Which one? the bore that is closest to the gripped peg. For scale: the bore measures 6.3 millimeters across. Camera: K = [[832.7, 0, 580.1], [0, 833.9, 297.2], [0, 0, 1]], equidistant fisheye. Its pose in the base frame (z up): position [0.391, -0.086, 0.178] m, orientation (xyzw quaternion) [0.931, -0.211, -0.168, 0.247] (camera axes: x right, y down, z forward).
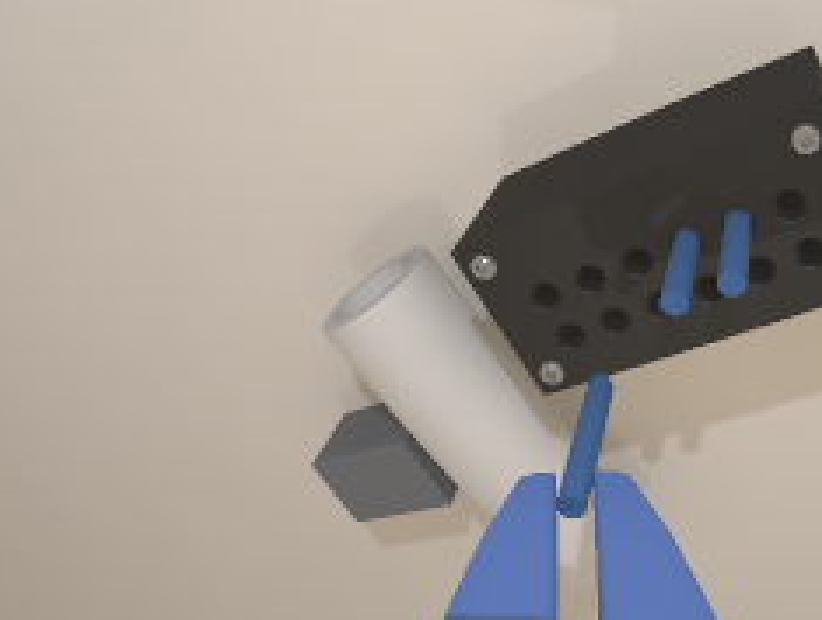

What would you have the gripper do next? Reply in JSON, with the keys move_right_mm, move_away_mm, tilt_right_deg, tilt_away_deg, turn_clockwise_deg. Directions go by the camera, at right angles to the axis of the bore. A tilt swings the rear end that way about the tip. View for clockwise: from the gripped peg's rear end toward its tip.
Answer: {"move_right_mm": -1.0, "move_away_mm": 0.0, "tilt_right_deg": -2, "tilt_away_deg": 0, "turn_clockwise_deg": 0}
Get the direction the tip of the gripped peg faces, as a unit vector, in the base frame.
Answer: [-0.03, 0.02, -1.00]
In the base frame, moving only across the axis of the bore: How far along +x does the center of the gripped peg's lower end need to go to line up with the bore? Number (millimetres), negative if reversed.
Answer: -0.8
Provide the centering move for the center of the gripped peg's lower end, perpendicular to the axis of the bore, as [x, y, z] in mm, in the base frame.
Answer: [-0.8, 0.7, 0.0]
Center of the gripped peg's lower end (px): x=602, y=377
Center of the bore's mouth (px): x=614, y=321
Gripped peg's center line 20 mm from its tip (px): x=585, y=448
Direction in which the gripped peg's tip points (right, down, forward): [0.17, -0.54, 0.83]
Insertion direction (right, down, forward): [0.21, -0.53, 0.82]
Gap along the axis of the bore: 18.5 mm
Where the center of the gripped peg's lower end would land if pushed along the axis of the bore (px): x=619, y=322
